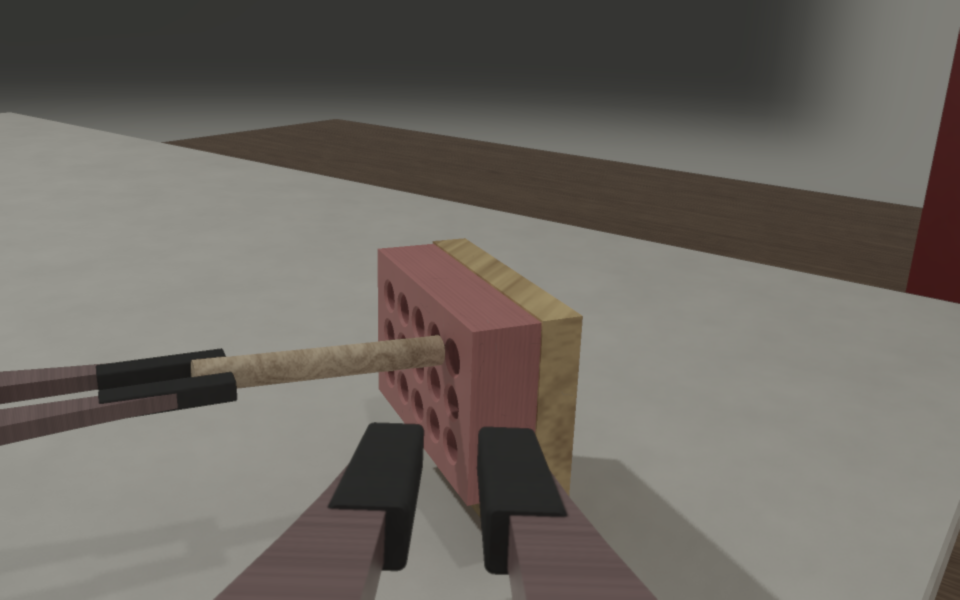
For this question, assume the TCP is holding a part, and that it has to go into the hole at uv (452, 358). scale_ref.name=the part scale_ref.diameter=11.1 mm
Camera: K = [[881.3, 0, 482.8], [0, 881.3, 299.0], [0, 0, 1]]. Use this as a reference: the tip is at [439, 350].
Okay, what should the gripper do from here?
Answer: Shift the part 3.5 mm toward the bottom of the picture and 6.5 mm nearer to the camera. Then slide it straight in.
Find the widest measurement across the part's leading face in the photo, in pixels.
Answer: 30
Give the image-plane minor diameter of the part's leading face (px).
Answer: 11
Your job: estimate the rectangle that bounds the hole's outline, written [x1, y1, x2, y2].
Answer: [445, 341, 458, 375]
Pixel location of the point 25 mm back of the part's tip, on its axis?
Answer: [374, 357]
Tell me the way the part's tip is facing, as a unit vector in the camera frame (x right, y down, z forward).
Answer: [0.91, -0.08, 0.42]
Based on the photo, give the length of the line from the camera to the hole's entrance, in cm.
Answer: 32.2 cm
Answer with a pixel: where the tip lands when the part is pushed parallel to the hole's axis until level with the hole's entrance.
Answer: [444, 349]
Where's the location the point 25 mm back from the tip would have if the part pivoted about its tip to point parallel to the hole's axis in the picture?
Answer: [374, 359]
